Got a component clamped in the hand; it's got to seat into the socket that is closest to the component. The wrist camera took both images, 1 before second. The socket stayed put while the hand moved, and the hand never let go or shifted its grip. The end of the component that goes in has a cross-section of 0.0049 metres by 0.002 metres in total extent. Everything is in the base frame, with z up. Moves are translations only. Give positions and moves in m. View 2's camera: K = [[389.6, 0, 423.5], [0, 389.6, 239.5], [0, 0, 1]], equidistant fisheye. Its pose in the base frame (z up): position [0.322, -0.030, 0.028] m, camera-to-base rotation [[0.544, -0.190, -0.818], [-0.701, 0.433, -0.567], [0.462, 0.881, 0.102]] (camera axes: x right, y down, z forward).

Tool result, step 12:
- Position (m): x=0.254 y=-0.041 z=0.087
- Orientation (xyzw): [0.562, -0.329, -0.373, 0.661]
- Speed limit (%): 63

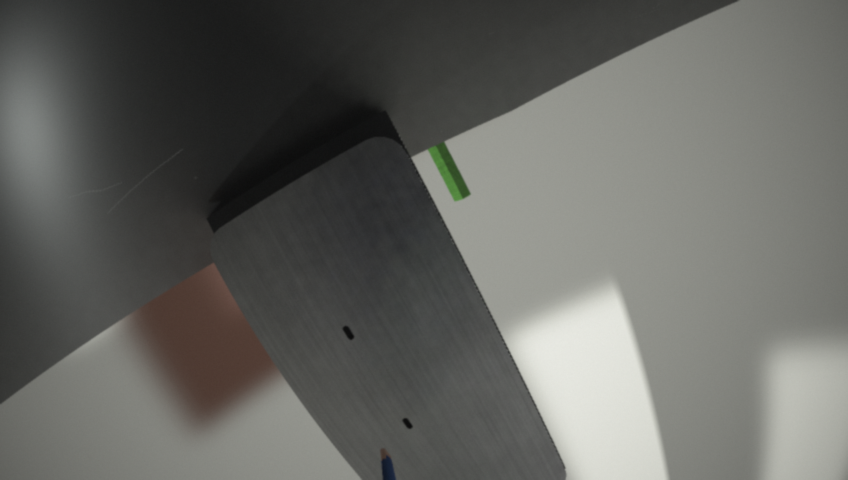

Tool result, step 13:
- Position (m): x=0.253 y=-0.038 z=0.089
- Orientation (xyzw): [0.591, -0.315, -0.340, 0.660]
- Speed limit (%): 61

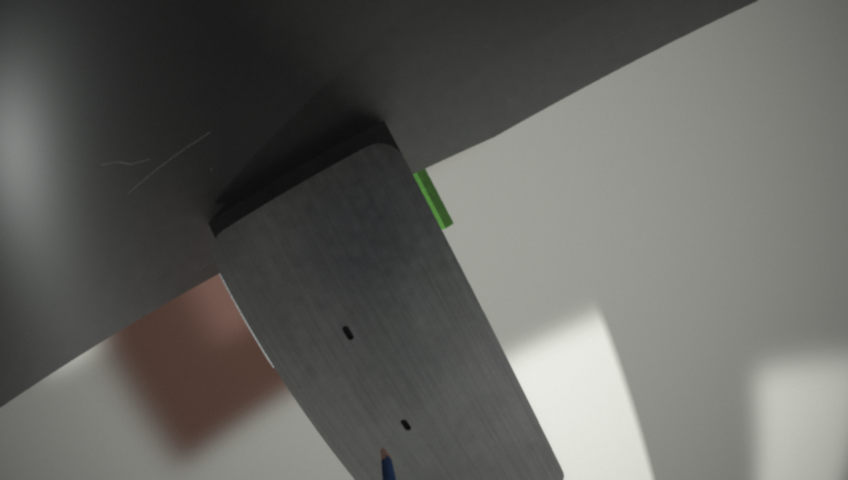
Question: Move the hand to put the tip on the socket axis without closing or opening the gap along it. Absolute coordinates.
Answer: x=0.257 y=-0.044 z=0.089
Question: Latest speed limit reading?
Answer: 61%
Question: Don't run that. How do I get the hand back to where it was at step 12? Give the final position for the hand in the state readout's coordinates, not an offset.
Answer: x=0.254 y=-0.041 z=0.087
